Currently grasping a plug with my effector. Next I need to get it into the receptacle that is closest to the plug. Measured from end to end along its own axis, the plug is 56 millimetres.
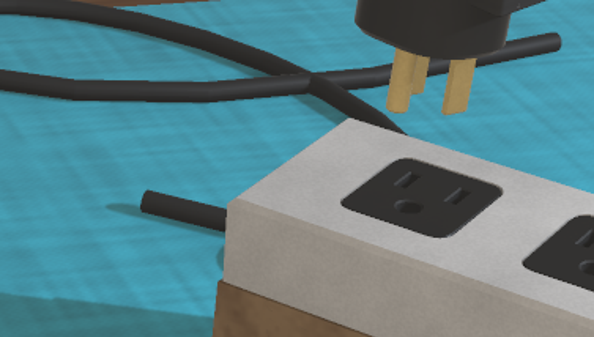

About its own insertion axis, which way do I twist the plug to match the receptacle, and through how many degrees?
Counterclockwise, through 16 degrees.
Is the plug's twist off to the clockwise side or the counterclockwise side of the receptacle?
clockwise
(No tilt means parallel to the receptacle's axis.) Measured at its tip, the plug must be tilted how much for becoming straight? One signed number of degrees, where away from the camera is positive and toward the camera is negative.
+8°
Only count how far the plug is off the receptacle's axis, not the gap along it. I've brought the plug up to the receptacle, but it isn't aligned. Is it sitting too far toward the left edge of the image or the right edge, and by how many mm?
The left edge, 3.5 mm
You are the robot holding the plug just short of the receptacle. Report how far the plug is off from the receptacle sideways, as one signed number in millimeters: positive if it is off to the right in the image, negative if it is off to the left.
-3.5 mm
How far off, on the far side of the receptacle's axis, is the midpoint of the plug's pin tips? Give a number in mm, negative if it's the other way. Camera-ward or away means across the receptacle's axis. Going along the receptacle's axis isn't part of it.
-7.6
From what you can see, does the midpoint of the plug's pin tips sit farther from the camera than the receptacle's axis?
no
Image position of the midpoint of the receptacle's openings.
x=422, y=196
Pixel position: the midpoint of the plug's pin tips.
x=415, y=106
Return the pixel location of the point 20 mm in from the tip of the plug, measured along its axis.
x=431, y=17
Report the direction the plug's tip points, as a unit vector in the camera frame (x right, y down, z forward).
[-0.09, 0.89, 0.44]
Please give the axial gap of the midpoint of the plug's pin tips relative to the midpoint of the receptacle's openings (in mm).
25.6 mm
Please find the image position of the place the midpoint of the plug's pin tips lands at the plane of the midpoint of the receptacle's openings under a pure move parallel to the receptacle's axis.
x=404, y=211
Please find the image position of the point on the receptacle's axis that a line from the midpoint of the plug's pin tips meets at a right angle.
x=433, y=93
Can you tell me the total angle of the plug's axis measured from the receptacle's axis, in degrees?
9°
